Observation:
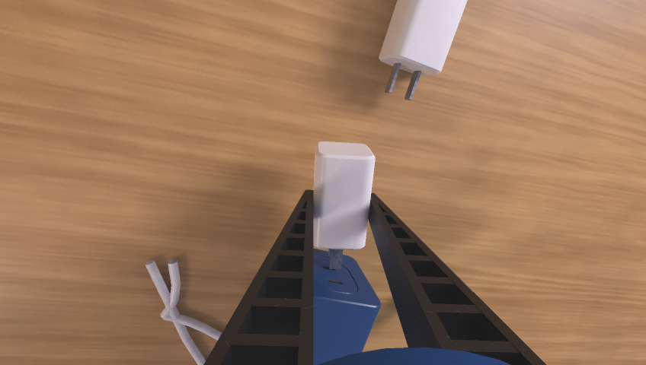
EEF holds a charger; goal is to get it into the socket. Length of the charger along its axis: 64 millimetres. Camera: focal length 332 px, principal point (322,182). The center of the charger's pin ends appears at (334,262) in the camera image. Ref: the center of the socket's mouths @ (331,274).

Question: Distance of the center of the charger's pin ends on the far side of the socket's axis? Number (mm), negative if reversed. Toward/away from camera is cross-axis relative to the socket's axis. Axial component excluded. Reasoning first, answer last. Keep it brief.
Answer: Tip at (334,262), socket at (331,274)
Gap along the axis ≈ 1.6 mm
Pushed straight in, it lands at (333,264)
Its miss has a component of 9.6 px to the far side
Scale that way ≈ 0.82 px/mm
Offset = 9.6 / 0.82 = 11.7 mm
Answer: +11.7
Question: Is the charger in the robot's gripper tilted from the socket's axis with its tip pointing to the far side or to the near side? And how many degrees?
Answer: far side, 10°
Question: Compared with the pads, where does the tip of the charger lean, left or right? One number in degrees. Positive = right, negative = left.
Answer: 0
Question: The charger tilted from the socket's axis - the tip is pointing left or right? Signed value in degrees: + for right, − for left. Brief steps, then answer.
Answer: Tip at (334,262)
50 mm back along its center line: (341,175)
If it were straight, that would be at (365,177)
The difference has a component of 22.2 px left
At about 1.98 px/mm, that's 22.2 / 1.98 = 11.2 mm
Its back end leans asin(11.2 / 50) = 13° that way, so its tip points right
Answer: +13
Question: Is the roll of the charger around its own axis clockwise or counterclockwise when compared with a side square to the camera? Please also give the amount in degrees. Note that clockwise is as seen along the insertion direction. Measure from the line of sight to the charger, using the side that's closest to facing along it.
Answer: counterclockwise, 6°
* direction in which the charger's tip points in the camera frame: [-0.06, 0.94, 0.33]
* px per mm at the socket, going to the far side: 0.9
